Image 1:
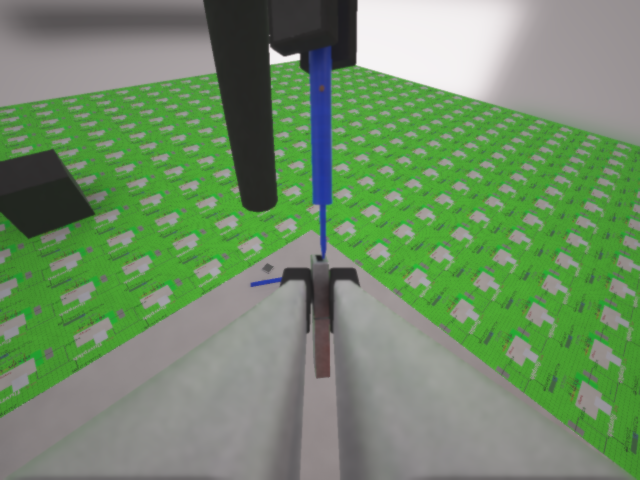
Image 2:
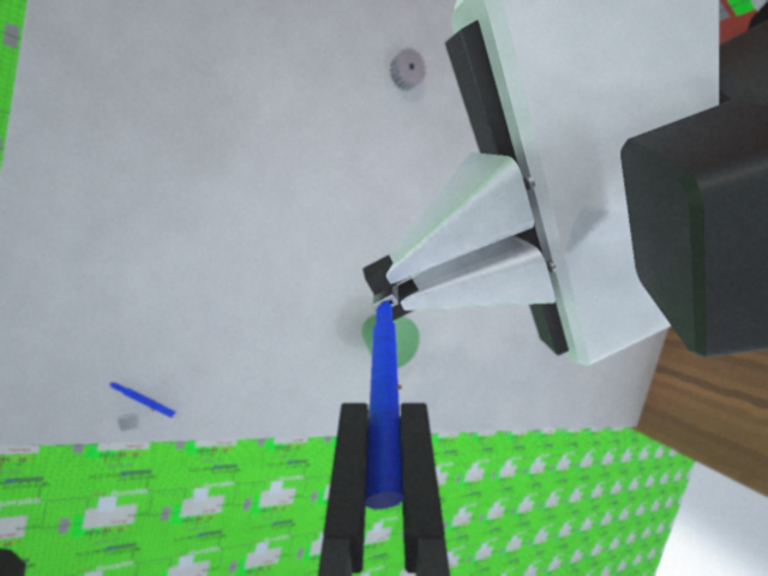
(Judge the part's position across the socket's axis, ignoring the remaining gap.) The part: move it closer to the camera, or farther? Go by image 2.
Farther
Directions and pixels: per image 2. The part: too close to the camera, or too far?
Too close
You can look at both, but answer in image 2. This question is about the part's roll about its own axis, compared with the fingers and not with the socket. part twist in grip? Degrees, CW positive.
-29°
